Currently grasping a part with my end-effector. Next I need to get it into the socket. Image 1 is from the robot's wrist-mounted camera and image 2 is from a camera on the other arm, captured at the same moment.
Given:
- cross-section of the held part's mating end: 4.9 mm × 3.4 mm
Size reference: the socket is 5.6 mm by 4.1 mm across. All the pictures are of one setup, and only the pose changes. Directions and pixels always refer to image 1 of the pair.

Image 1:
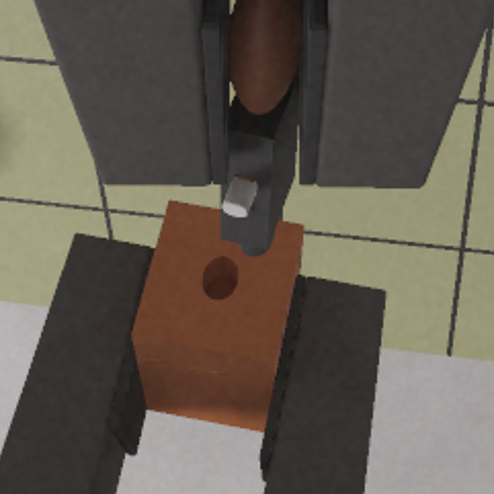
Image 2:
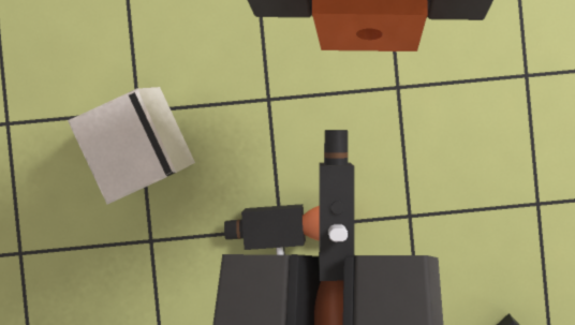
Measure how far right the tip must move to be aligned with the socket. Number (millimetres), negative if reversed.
-4
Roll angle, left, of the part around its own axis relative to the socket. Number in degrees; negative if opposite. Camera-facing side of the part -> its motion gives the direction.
+5.3
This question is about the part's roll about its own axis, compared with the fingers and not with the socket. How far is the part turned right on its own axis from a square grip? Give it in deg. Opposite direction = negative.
-16.1
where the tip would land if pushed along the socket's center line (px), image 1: (255, 305)

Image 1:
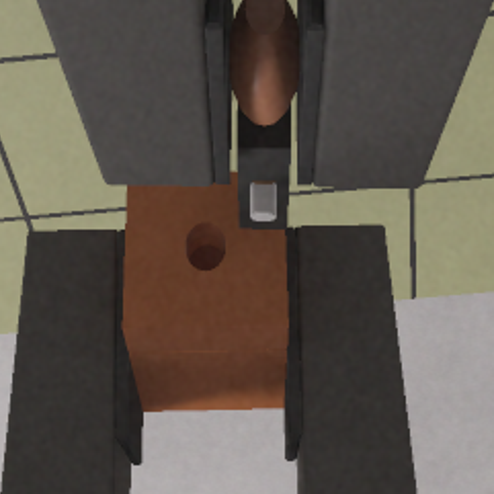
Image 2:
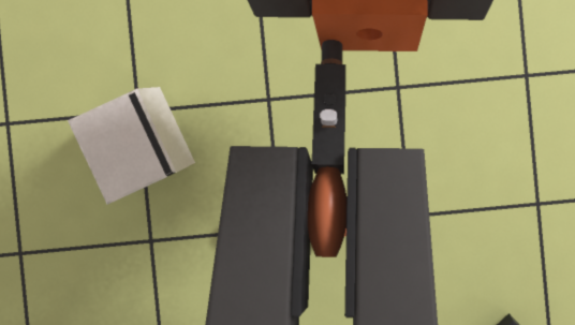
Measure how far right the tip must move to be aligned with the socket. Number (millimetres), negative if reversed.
-6
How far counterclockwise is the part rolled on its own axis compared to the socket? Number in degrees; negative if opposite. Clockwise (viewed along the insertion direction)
-1.8
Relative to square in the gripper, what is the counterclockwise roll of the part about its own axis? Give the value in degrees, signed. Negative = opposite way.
0.0
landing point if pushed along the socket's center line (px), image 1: (263, 210)

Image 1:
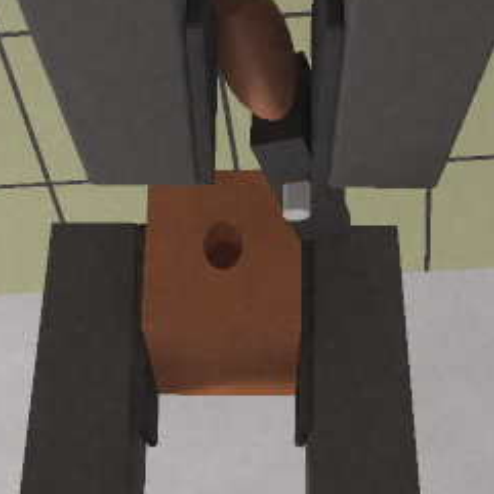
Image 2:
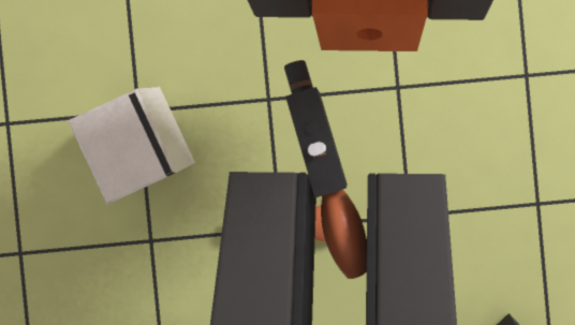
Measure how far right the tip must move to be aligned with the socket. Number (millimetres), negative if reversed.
-11
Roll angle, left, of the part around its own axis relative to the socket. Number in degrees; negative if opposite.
0.0
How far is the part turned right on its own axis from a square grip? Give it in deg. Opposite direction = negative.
-1.2
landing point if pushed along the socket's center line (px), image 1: (332, 243)

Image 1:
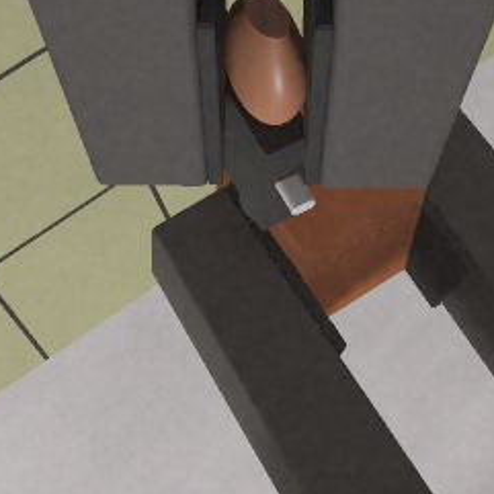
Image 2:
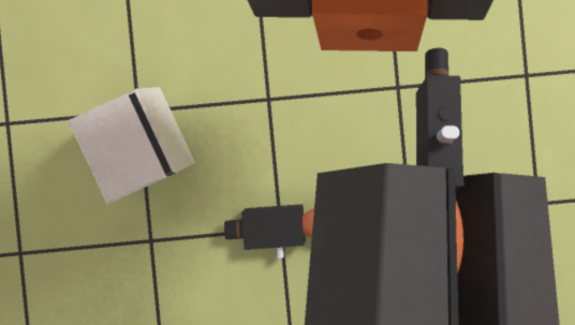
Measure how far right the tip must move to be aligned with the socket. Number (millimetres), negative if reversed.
+6
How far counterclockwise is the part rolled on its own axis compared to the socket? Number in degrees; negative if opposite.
-5.1
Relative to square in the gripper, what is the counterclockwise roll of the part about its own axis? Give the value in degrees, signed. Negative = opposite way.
+29.1
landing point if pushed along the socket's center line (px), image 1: (258, 220)

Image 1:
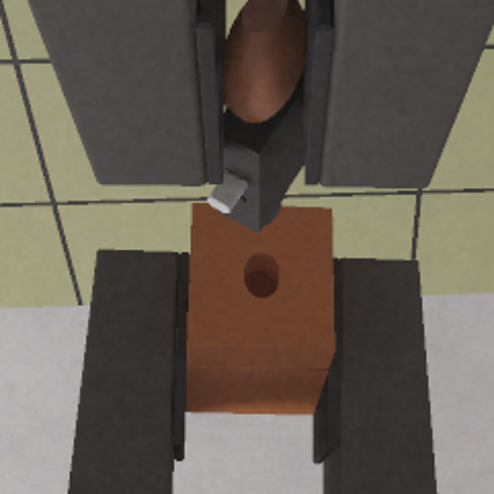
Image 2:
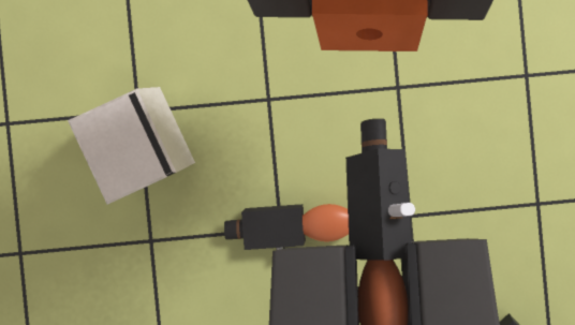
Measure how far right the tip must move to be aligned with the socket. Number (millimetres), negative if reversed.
+1
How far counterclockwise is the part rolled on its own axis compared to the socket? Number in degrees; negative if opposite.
-30.1
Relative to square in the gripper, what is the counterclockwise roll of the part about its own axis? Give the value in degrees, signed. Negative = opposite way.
-30.1
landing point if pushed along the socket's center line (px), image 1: (255, 263)

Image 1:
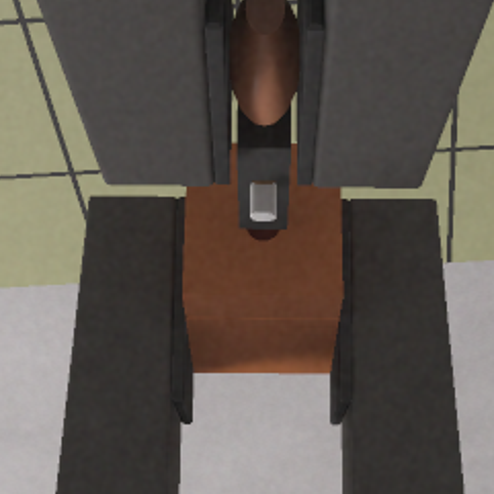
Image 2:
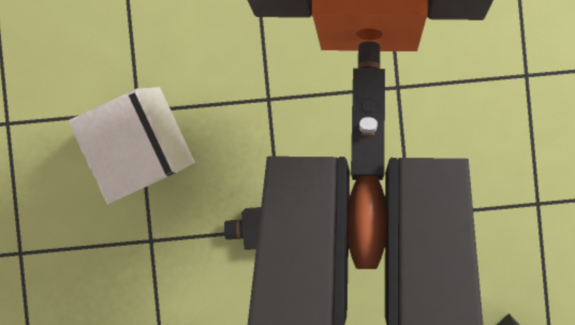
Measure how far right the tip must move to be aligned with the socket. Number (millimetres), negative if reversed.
0
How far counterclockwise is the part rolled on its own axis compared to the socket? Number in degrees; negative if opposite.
0.0
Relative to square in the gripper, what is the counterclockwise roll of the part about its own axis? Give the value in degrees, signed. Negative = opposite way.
0.0
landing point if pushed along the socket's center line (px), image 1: (263, 216)
